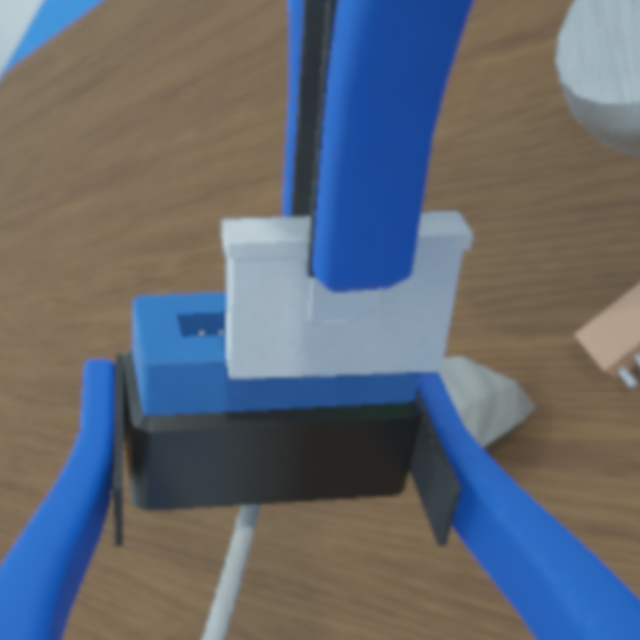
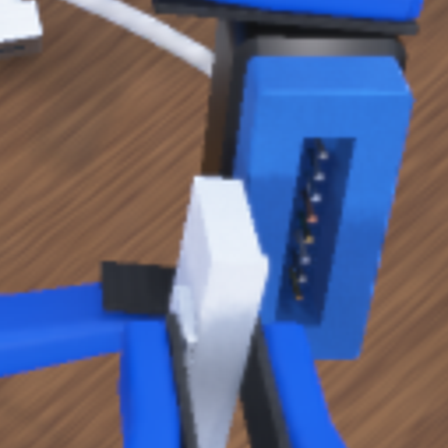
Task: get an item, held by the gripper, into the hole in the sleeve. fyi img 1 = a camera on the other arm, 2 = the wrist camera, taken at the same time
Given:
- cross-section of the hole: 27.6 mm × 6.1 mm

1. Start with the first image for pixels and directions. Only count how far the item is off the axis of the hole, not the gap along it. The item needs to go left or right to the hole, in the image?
Left
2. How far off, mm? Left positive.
-8 mm
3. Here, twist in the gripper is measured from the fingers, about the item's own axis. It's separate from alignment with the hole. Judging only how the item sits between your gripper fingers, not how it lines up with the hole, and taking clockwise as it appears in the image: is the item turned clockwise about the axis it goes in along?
Yes
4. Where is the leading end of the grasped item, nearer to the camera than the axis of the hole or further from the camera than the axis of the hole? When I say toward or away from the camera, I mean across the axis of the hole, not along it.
nearer
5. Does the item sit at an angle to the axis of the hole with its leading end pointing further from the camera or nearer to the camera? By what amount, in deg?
further, 1 degree
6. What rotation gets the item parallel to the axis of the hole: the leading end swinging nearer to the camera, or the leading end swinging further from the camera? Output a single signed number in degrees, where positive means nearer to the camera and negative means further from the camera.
+1
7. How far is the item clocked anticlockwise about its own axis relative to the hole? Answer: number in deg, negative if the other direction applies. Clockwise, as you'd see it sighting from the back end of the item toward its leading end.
-5
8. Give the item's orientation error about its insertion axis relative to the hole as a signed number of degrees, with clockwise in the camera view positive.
5°
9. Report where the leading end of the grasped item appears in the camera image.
(331, 363)
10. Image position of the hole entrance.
(273, 320)
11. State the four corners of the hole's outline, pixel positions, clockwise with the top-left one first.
(176, 314), (361, 305), (374, 327), (181, 337)
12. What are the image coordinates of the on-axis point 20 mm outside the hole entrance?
(287, 193)
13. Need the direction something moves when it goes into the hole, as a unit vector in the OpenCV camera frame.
[0.00, 0.83, 0.56]
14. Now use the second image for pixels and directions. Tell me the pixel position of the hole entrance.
(312, 236)
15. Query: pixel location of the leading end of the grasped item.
(198, 273)
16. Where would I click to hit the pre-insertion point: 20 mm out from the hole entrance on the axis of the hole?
(342, 337)
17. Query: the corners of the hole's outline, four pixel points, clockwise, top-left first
(303, 137), (355, 137), (320, 326), (273, 325)
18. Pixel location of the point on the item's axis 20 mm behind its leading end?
(216, 370)
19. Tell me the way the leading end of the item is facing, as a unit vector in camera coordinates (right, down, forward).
[0.03, -0.57, 0.82]
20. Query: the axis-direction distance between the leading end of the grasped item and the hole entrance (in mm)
2 mm
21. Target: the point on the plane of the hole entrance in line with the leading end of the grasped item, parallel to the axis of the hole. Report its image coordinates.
(196, 264)
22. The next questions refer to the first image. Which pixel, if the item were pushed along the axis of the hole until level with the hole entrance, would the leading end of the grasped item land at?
(329, 375)
